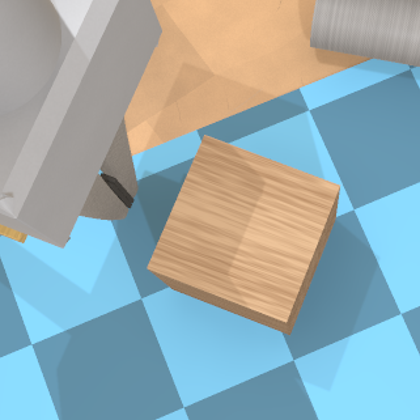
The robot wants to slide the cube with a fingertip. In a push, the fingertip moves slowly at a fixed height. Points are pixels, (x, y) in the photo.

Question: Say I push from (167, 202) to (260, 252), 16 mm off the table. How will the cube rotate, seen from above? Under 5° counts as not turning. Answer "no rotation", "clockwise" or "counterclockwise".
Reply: no rotation

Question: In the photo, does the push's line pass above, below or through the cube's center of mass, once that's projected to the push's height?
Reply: Through it
